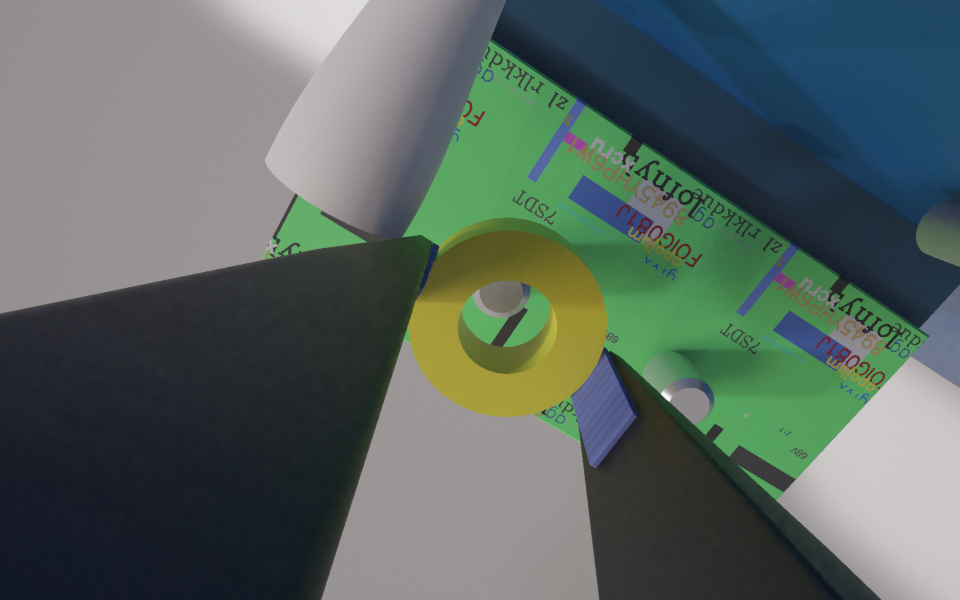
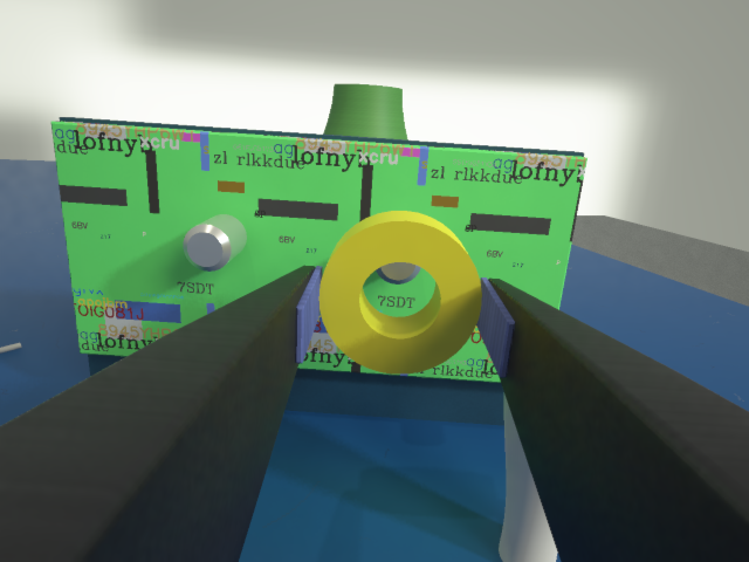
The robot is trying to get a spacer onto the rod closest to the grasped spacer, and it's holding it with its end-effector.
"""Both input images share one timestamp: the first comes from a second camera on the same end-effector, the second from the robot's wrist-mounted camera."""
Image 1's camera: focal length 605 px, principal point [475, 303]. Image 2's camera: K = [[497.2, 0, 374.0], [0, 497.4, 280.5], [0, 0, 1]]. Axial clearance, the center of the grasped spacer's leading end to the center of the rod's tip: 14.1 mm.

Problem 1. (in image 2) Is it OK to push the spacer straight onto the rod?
Yes. It's lined up and straight, so slide it straight on.
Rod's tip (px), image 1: [501, 292]
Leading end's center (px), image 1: [505, 305]
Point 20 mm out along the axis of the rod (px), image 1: [502, 320]
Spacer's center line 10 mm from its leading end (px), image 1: [506, 321]
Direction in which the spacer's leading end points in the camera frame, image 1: [0.03, -0.31, 0.95]
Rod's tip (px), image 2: [398, 263]
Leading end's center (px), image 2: [398, 283]
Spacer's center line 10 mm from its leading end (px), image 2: [399, 295]
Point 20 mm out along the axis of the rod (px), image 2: [399, 284]
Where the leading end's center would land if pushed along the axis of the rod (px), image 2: [397, 268]
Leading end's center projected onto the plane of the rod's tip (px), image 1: [504, 287]
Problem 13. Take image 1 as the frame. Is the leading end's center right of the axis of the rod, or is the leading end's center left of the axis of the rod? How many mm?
Right, 1 mm
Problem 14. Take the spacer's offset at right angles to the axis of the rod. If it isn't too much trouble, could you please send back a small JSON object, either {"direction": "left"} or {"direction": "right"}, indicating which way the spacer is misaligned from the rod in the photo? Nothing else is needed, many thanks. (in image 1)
{"direction": "right"}
